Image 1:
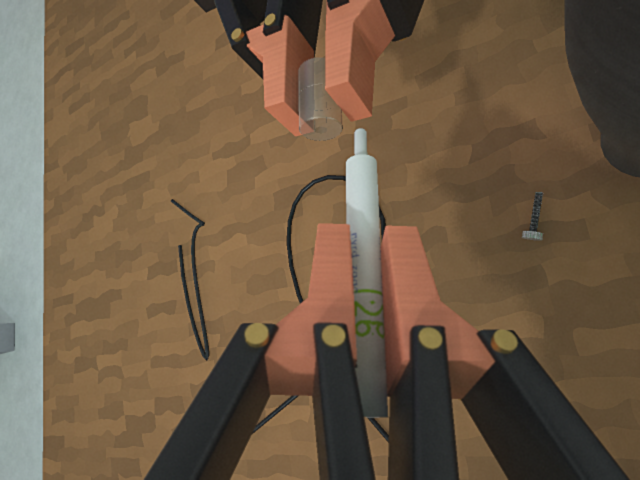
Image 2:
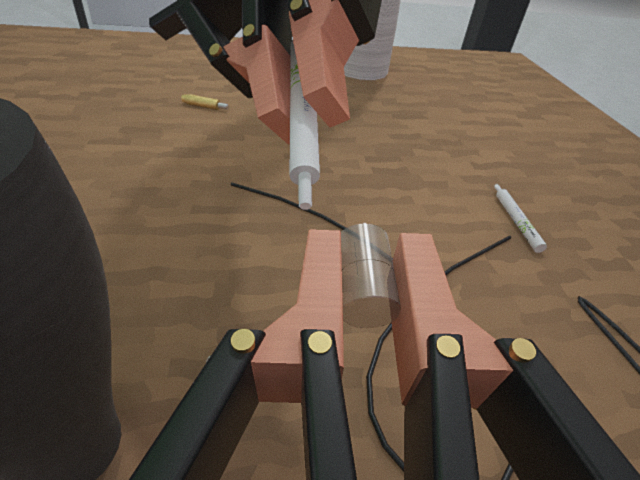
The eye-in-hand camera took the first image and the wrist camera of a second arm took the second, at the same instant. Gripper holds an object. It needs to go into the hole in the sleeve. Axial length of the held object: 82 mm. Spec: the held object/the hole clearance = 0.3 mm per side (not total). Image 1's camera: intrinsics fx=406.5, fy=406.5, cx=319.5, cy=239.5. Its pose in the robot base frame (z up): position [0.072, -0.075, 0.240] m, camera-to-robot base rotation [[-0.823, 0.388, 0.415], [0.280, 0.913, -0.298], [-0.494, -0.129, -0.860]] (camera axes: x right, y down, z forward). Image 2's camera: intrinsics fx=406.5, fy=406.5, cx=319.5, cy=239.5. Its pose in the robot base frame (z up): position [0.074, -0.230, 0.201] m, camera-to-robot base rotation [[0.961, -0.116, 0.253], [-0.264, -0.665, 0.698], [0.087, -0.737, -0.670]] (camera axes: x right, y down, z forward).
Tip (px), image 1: [360, 131]
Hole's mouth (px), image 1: [320, 129]
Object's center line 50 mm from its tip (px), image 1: [364, 285]
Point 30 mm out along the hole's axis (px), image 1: [323, 211]
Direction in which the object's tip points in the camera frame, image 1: [0.02, -0.91, 0.40]
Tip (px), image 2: [305, 206]
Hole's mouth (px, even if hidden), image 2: [361, 240]
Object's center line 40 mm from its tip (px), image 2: [303, 115]
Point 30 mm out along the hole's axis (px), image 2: [353, 173]
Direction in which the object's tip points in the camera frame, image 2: [0.04, 0.83, -0.55]
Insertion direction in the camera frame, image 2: [0.02, 0.75, -0.66]
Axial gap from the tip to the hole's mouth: 9 mm
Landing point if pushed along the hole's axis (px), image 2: [305, 227]
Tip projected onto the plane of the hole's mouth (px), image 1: [358, 108]

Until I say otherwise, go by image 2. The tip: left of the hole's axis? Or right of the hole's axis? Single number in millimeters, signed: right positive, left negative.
-16

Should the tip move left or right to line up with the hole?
Right

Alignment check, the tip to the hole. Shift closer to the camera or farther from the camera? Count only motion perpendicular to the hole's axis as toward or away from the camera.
Farther

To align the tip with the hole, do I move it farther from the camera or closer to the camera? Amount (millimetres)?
Farther, 7 mm

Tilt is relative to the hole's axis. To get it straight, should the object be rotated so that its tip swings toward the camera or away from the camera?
Toward the camera

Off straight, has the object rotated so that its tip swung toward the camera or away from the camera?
Away from the camera

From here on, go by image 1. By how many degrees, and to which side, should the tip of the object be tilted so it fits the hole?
2° to the left

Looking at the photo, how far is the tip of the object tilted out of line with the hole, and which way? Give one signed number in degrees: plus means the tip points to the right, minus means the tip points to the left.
2°
